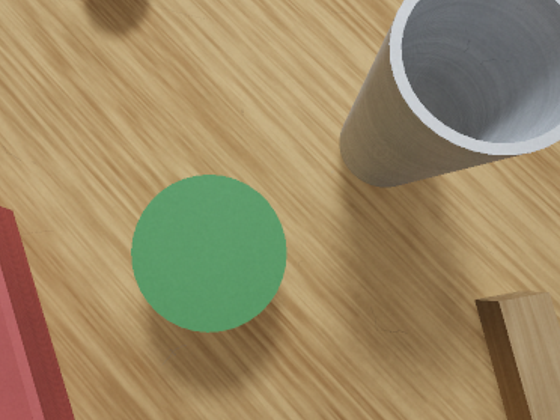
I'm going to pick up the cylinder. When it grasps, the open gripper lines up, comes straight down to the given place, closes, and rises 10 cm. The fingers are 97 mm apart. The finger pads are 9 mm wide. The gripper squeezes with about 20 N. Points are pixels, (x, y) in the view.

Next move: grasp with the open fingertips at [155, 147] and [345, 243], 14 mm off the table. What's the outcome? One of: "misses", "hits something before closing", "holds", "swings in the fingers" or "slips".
slips
